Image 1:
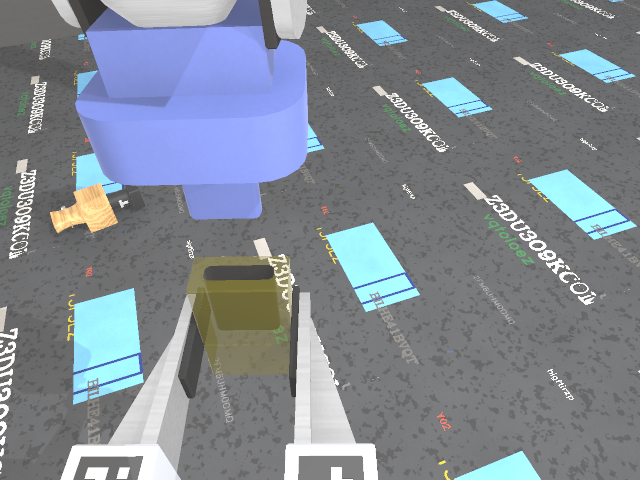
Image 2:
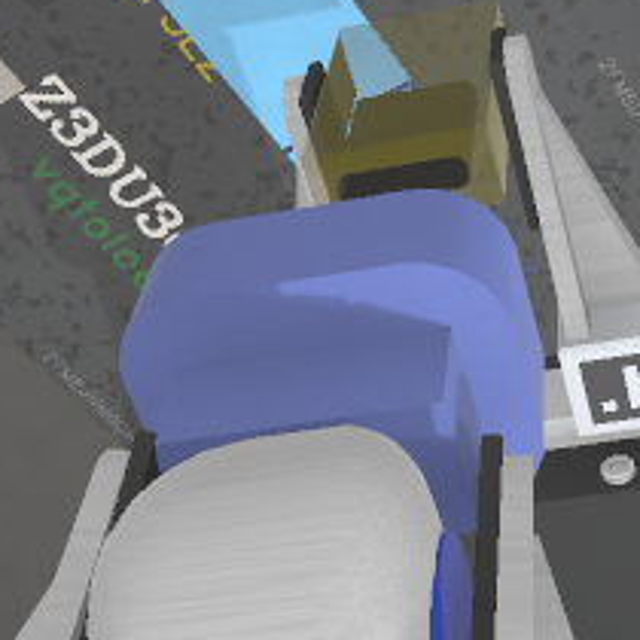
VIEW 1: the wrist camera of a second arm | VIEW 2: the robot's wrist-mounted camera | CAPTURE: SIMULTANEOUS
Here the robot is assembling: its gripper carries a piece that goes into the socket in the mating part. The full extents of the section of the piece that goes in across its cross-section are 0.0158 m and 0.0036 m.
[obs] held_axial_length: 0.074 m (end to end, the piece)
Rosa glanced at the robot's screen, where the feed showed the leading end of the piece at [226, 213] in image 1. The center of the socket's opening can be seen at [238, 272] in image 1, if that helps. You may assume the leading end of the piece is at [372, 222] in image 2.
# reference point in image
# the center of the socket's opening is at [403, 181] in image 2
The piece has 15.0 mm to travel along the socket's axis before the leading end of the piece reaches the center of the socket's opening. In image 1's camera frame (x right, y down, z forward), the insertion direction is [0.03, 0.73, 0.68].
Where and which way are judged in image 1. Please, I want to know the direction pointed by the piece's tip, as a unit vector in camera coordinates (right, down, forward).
[0.04, 0.73, 0.69]
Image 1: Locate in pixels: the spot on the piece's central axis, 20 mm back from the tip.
[210, 135]
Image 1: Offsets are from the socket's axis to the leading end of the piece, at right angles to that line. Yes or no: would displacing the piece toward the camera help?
Yes
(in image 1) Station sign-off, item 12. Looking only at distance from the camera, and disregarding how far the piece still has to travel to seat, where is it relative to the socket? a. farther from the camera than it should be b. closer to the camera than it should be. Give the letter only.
a
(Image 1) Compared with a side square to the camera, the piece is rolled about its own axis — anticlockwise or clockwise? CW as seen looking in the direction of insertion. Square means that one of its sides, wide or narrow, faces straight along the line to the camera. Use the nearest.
Clockwise
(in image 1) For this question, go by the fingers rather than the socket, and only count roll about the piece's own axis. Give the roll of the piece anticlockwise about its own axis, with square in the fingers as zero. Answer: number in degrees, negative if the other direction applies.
12
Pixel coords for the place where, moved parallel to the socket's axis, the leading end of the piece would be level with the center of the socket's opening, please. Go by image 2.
[385, 155]
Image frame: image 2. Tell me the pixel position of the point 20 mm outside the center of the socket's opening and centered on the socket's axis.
[386, 274]
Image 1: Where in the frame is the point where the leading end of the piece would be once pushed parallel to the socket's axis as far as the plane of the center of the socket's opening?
[236, 260]
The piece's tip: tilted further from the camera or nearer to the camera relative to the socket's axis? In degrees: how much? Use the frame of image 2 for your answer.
0°
